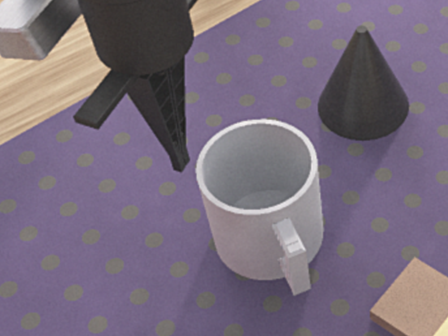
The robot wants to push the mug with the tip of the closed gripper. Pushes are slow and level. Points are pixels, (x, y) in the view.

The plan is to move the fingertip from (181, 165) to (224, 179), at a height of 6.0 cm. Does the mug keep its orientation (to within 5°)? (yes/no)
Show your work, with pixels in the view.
In the view, it goes mostly right.
The center of mass is at (267, 212). Projected to the push's height, it's at (263, 189).
The push's line passes through the center of mass.
Pushing right, through the center of mass, slides it with almost no turn.
Answer: yes
